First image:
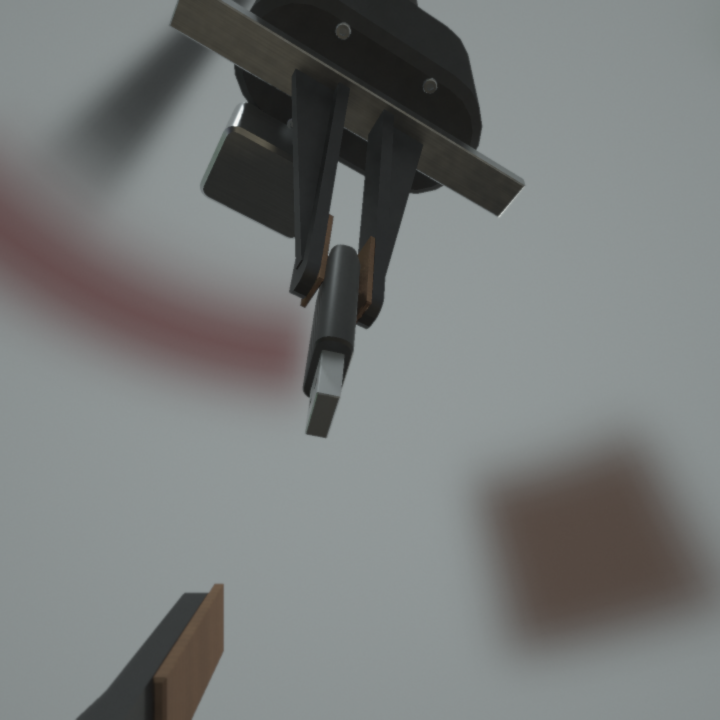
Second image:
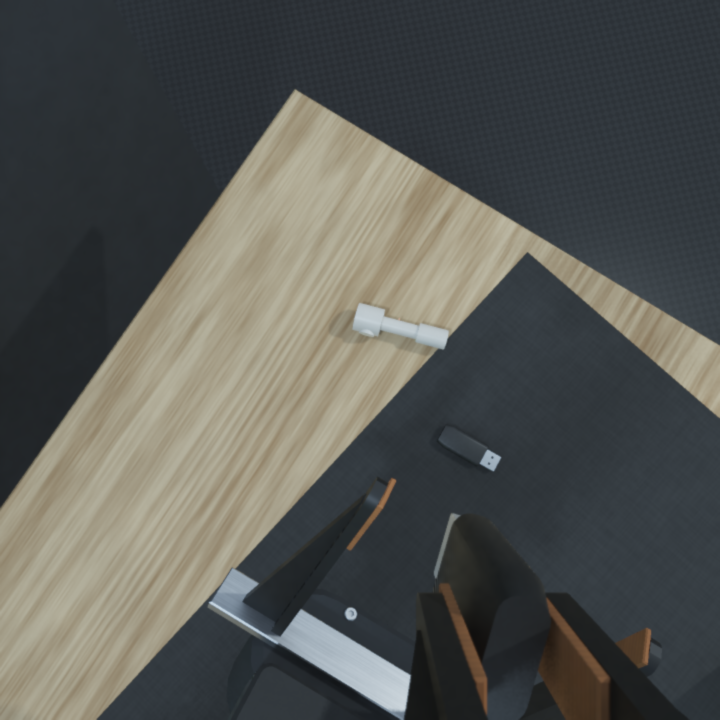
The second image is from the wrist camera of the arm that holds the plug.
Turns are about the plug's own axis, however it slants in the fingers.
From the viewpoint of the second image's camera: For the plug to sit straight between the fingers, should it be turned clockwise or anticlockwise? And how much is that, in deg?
anticlockwise, 16 degrees
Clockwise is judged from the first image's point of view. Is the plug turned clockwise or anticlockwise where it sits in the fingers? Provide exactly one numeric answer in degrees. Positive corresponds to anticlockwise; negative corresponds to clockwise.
16
